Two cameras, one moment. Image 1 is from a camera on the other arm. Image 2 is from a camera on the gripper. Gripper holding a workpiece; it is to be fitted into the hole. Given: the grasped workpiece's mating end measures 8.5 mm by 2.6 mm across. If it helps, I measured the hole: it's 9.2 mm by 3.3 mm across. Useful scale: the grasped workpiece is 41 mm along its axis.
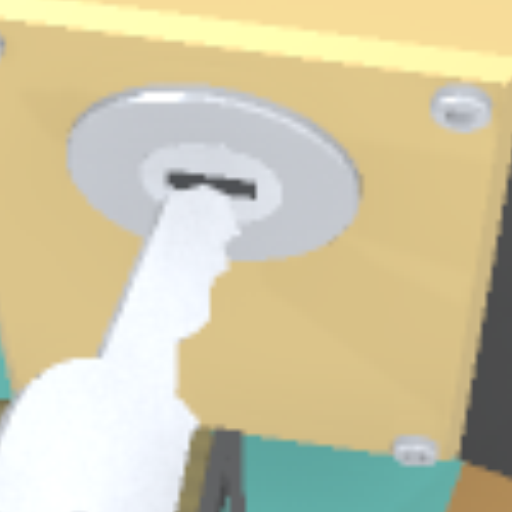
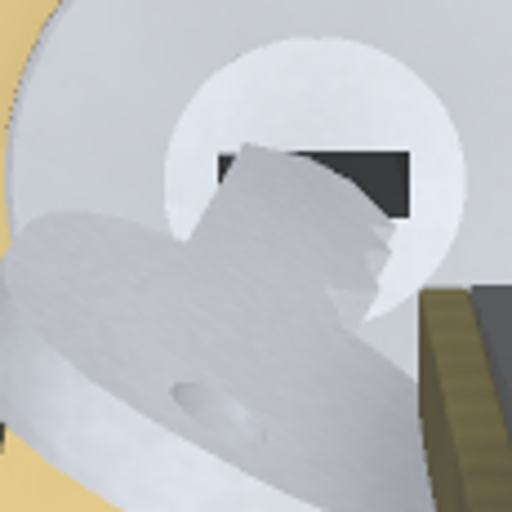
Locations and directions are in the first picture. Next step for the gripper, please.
Swing the workpiece's tail end 9° to the right and 3° toward the viewer, pivoting on its leading end. Turn it 29° anticlockwise, as seen from its tail end. Then slide it straight in.
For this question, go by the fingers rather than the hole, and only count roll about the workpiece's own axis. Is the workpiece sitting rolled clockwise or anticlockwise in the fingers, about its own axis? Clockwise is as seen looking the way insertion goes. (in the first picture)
Clockwise
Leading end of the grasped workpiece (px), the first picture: [210, 194]
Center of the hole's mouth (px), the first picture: [211, 184]
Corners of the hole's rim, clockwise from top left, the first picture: [165, 169], [256, 181], [256, 199], [167, 187]
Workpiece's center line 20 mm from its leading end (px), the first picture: [140, 370]
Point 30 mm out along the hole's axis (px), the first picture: [151, 462]
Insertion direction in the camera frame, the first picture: [0.13, -0.78, 0.61]
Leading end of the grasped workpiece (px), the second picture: [318, 192]
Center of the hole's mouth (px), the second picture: [314, 185]
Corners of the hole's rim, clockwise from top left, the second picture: [218, 152], [410, 151], [410, 217], [219, 218]
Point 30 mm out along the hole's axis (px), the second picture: [339, 362]
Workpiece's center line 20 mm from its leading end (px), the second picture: [260, 316]
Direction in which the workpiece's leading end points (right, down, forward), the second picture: [0.16, -0.28, 0.95]
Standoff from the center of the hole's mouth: 1 mm
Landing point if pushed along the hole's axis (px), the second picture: [317, 187]
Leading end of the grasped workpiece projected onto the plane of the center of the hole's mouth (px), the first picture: [212, 185]
